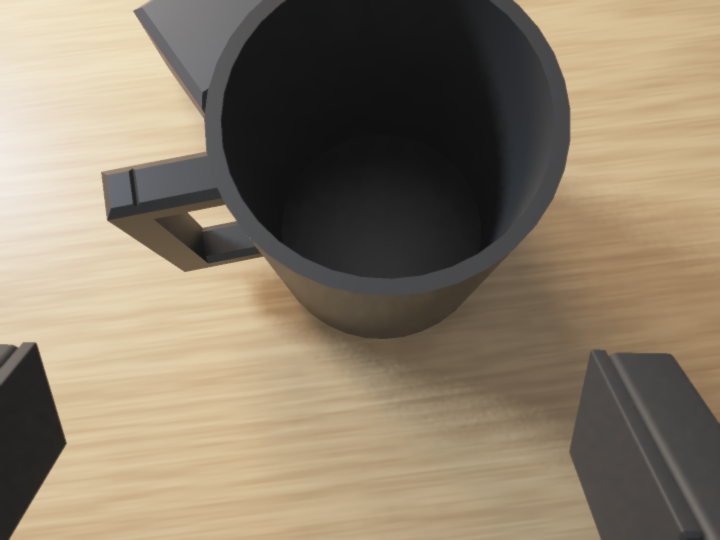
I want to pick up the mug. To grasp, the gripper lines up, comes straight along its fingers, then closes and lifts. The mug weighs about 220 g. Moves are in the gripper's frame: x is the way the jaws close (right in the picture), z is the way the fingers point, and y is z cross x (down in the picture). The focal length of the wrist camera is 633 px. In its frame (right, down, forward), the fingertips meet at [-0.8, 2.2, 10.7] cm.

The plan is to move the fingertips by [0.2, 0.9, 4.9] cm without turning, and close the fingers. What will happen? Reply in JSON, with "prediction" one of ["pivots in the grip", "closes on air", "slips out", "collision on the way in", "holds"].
{"prediction": "slips out"}

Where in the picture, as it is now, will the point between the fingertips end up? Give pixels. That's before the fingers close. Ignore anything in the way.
[340, 295]

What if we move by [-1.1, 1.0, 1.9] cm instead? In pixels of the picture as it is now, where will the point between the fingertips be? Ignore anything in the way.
[269, 373]

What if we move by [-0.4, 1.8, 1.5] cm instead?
[303, 418]

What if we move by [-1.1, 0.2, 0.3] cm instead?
[252, 393]
